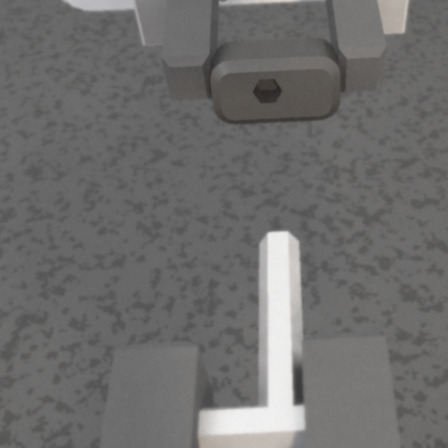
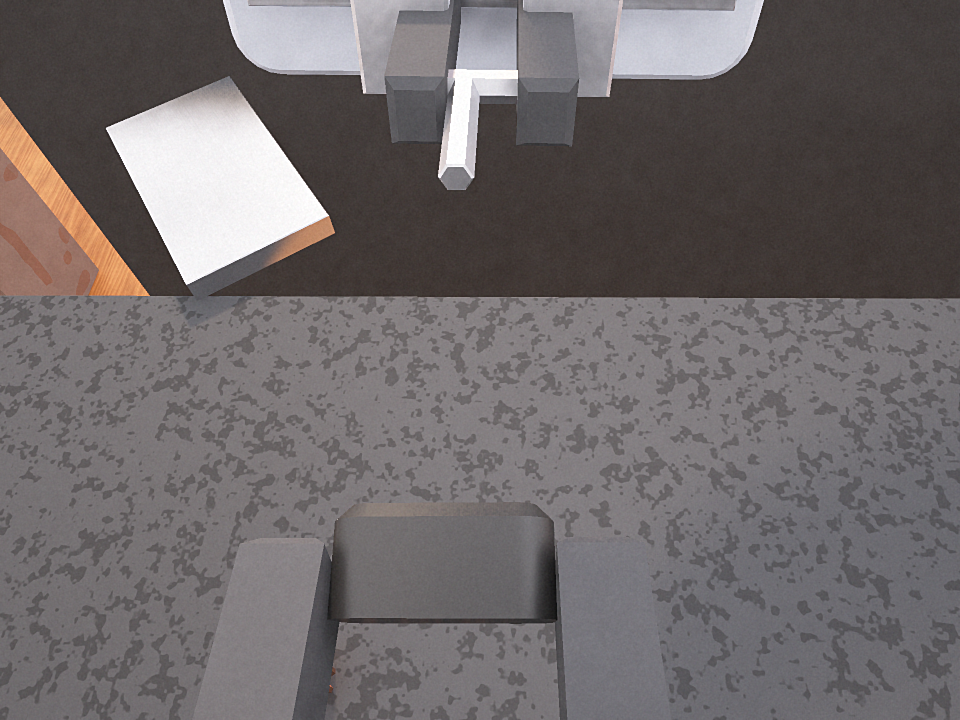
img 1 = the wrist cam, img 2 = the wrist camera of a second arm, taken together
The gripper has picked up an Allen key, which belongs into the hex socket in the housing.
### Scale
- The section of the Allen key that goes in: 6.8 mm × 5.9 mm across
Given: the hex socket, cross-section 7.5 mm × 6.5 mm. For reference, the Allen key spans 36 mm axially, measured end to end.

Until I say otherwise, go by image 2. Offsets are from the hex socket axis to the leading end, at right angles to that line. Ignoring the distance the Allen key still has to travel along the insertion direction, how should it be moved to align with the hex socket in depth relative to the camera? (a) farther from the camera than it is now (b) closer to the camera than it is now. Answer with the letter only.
b
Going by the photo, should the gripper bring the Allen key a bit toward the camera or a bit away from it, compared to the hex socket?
A bit toward the camera, 1 mm.
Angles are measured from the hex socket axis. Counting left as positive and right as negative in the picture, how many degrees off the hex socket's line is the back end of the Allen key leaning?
-2°
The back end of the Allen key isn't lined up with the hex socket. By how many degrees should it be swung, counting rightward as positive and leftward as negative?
-2°
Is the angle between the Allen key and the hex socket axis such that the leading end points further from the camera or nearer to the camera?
nearer
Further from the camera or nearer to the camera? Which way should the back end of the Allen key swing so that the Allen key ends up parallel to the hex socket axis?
nearer
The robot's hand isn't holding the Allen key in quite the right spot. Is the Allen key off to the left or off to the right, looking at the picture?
It's off to the left.
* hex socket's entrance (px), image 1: (267, 91)
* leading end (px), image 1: (279, 240)
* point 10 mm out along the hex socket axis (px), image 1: (267, 108)
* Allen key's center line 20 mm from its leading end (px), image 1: (280, 346)
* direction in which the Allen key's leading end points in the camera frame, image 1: [-0.03, -0.73, 0.69]
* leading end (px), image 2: (455, 178)
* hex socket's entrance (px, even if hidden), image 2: (459, 509)
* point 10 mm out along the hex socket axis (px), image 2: (460, 445)
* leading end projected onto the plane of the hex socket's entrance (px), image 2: (449, 510)
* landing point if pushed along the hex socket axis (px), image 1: (274, 94)
